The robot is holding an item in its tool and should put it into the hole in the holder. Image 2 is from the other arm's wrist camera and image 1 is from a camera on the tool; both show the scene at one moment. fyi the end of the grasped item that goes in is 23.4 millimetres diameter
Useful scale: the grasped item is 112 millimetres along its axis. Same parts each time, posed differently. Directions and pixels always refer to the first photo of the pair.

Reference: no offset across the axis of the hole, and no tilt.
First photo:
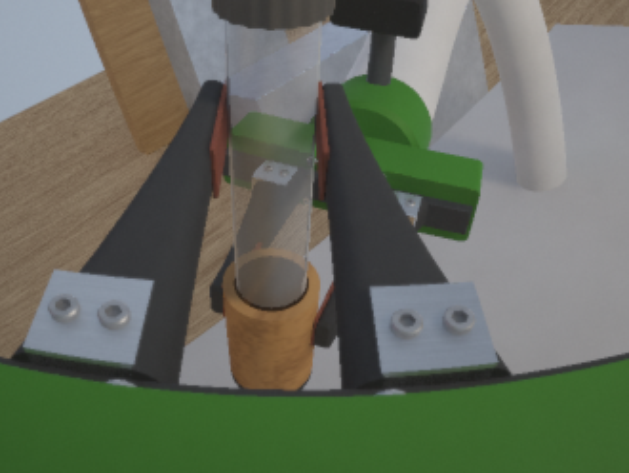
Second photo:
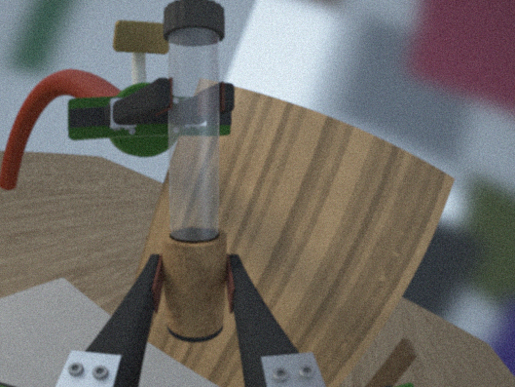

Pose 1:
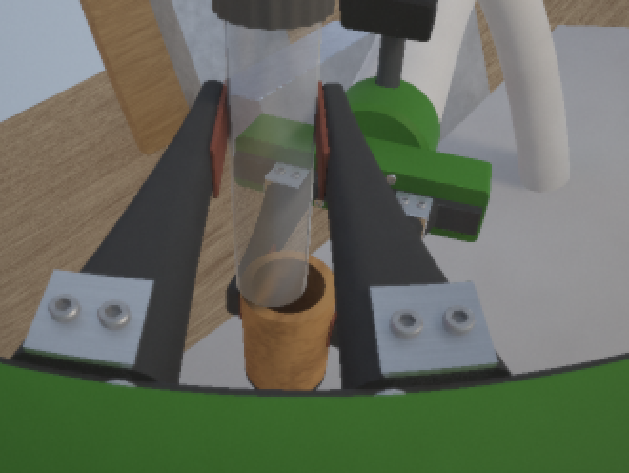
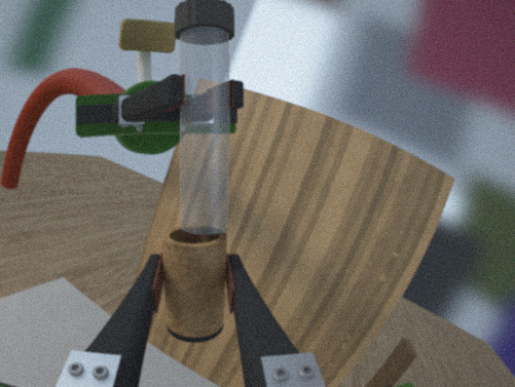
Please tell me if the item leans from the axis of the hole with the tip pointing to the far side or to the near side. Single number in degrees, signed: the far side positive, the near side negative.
0

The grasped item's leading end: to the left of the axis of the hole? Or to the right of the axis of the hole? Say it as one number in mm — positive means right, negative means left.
-5.7

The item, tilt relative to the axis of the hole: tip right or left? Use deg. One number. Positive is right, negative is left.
0

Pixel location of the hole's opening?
(288,284)

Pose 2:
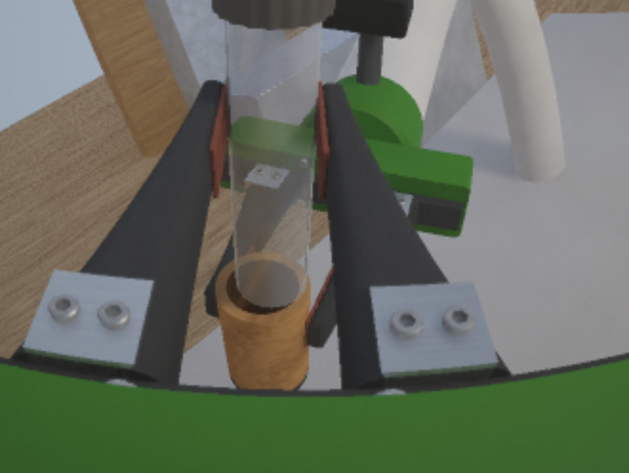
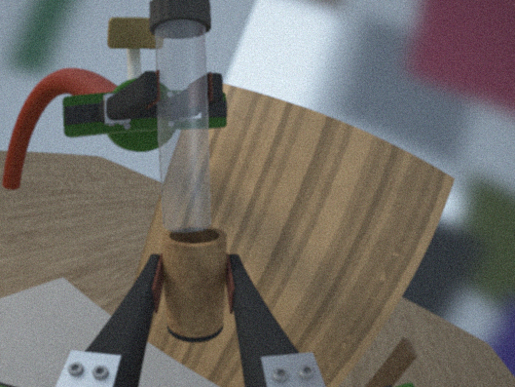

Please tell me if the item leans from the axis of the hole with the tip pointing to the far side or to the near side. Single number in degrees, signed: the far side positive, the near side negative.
0

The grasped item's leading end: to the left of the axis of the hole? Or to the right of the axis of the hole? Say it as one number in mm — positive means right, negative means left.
3.0

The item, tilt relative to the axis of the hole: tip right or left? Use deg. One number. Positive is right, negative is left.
-2

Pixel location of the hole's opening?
(262,286)

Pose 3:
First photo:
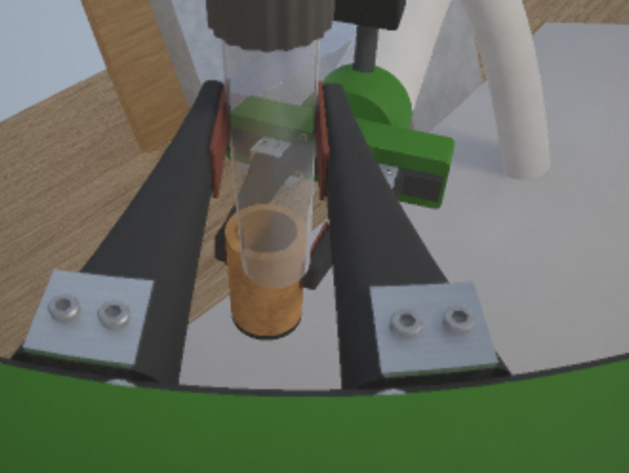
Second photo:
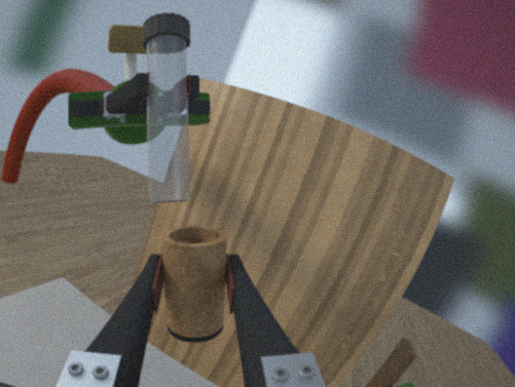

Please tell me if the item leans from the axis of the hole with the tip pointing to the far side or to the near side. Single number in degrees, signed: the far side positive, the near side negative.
8

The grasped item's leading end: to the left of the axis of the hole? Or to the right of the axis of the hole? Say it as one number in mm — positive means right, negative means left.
3.6

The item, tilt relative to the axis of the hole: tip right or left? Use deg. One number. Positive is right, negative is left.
1

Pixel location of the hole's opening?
(266,230)

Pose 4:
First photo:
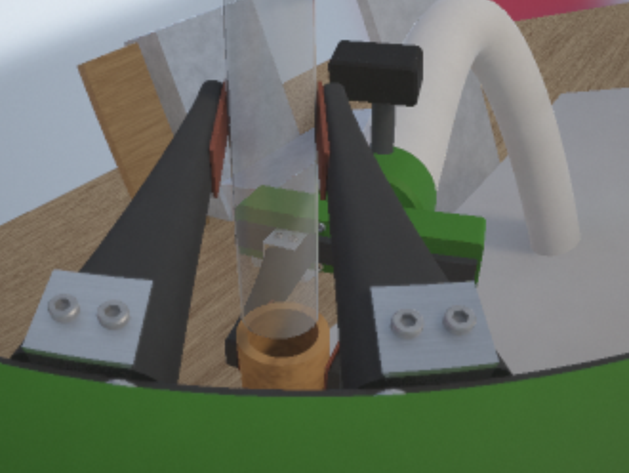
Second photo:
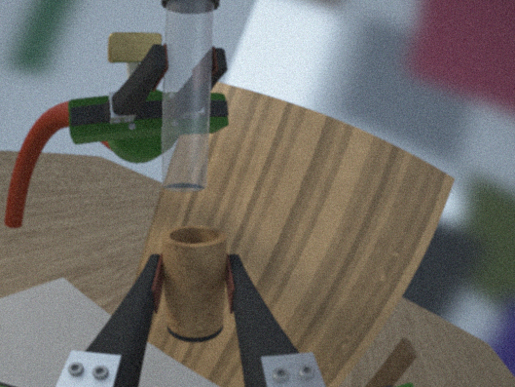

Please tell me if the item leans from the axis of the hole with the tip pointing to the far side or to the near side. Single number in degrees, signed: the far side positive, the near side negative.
-6

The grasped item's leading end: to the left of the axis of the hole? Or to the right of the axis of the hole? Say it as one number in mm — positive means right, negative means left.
-0.6

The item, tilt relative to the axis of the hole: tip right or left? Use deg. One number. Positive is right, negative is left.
0

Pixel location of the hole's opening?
(282,332)
